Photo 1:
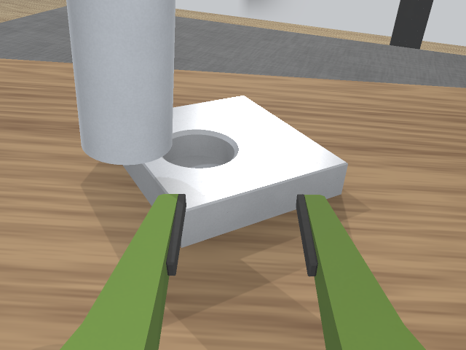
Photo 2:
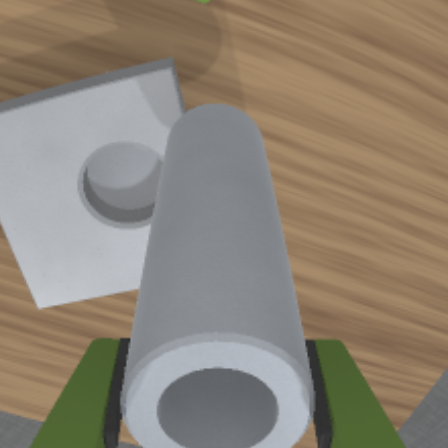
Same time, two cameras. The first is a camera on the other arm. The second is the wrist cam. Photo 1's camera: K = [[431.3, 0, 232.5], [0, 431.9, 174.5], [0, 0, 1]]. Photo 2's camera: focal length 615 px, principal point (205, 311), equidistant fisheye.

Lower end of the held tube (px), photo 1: (127, 142)
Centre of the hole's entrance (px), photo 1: (198, 147)
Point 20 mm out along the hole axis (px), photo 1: (198, 110)
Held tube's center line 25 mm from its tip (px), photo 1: (125, 83)
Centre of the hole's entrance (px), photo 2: (125, 186)
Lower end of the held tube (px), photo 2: (215, 149)
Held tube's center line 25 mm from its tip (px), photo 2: (215, 175)
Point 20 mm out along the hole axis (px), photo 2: (121, 208)
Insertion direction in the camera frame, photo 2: [-0.03, -0.60, 0.80]
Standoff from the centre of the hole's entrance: 19.0 mm
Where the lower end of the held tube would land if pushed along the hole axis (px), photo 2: (213, 132)
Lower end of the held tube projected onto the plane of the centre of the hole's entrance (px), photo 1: (131, 181)
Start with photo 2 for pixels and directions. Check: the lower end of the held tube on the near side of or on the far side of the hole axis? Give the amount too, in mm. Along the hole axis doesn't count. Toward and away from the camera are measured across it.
26.6 mm to the near side
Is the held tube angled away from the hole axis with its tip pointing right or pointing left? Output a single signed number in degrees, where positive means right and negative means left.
+2
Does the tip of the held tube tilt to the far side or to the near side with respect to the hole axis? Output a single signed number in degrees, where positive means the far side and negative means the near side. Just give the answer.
+1
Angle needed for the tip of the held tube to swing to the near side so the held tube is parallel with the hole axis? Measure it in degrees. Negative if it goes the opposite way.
+1
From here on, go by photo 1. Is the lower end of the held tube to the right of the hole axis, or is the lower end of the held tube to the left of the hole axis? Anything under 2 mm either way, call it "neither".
Left
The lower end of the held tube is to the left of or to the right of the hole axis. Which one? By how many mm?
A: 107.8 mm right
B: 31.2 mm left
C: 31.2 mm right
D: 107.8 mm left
B
